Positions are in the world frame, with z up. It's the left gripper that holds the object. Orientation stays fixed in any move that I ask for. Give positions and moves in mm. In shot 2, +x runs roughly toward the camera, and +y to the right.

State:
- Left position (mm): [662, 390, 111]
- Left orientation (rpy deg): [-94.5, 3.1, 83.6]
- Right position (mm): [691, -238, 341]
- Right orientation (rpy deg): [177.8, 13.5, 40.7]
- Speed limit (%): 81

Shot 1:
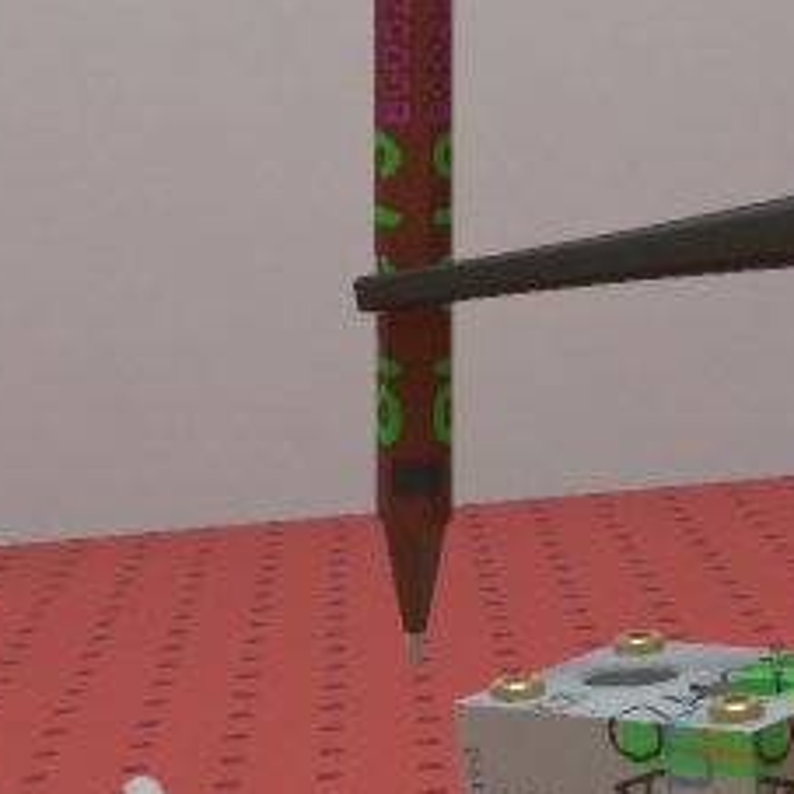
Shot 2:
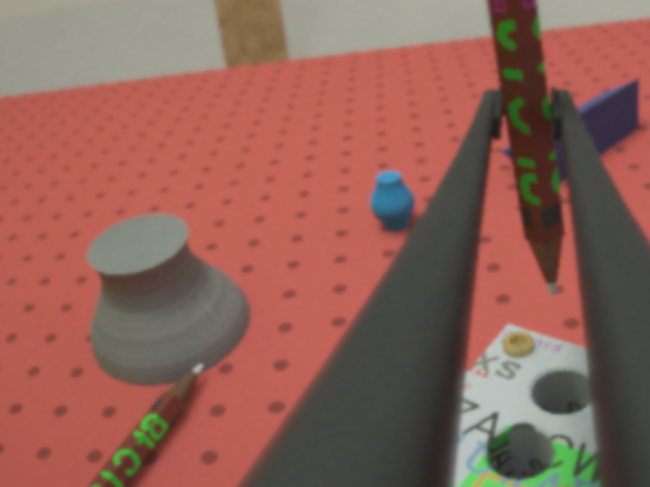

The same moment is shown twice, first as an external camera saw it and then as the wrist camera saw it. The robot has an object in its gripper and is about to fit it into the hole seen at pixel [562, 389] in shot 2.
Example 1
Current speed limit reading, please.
81%
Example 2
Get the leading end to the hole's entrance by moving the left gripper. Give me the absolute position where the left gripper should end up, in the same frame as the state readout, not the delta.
[688, 388, 109]
